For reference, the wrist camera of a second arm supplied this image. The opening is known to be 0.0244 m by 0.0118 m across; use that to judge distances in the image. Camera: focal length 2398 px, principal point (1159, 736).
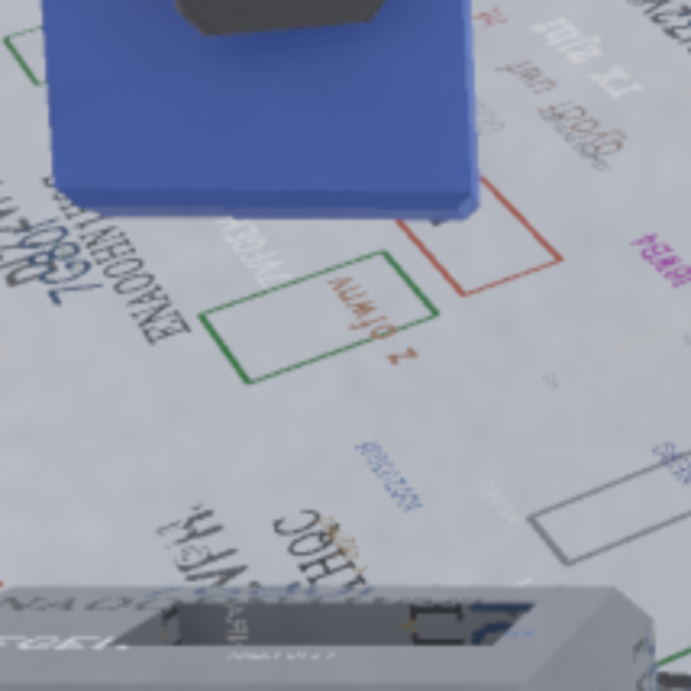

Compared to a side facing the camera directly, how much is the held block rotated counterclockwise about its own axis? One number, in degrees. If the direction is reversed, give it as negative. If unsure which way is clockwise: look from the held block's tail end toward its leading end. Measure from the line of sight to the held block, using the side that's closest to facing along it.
-7
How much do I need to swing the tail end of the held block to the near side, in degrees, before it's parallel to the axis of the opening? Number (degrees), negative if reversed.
9
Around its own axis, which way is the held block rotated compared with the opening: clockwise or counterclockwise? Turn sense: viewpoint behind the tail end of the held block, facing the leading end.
Counterclockwise
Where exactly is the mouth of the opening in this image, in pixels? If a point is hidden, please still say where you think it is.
(328, 623)
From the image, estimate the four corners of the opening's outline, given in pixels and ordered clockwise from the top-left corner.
(102, 646), (176, 601), (538, 601), (492, 646)
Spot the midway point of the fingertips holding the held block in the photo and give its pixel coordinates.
(250, 36)
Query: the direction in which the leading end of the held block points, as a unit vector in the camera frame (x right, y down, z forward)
[0.01, 0.99, 0.14]
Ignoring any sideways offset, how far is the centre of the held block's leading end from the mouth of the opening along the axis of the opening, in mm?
26 mm
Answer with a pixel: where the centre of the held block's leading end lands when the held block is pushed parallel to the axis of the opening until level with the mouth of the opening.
(321, 624)
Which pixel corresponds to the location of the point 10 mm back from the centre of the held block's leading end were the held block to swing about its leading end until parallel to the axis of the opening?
(261, 45)
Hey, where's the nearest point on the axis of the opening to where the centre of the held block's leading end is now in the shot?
(286, 213)
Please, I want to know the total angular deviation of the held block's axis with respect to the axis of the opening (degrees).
9 deg
